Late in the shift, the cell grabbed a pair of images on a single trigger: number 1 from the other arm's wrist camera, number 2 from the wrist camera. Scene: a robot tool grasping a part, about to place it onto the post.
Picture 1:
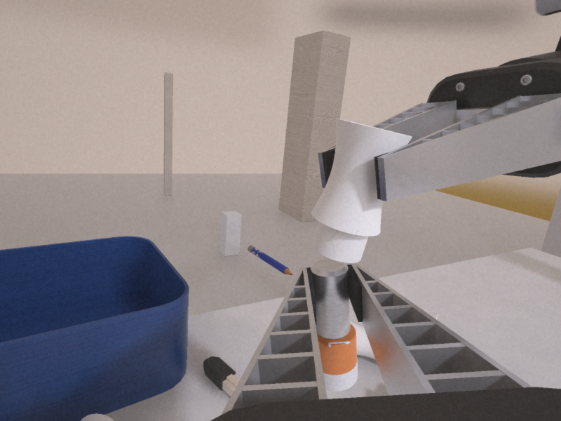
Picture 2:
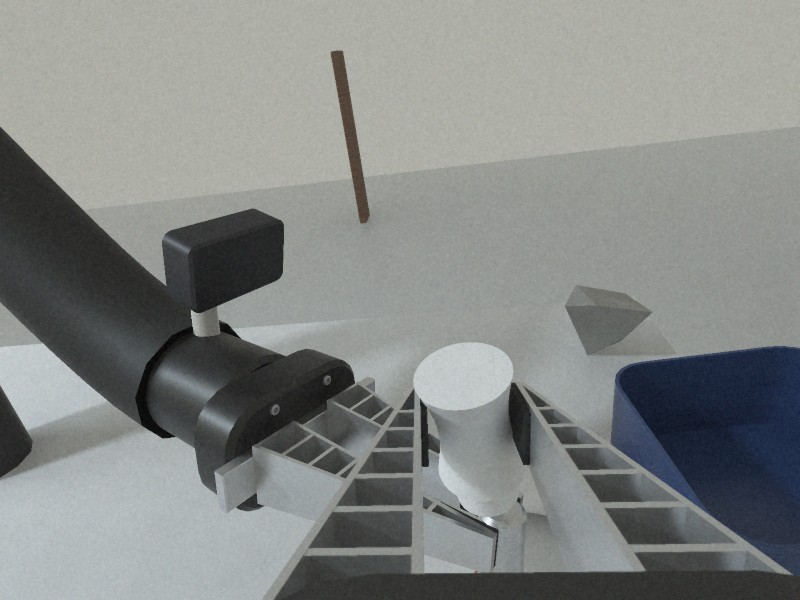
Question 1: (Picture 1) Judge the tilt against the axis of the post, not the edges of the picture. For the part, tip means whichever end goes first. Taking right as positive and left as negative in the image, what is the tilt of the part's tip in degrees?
-18°

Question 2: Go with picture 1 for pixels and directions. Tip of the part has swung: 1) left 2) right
1

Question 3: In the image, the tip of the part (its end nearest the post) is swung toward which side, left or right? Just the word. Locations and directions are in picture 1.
left

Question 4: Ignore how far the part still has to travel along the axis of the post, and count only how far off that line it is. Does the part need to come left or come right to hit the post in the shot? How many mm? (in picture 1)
Left, 3.6 mm

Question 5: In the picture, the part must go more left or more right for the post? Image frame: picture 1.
More left

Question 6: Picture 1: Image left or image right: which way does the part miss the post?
Image right

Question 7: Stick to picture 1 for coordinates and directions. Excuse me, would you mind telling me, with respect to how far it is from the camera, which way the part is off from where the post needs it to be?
Too near the camera

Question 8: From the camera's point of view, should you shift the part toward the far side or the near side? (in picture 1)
The far side
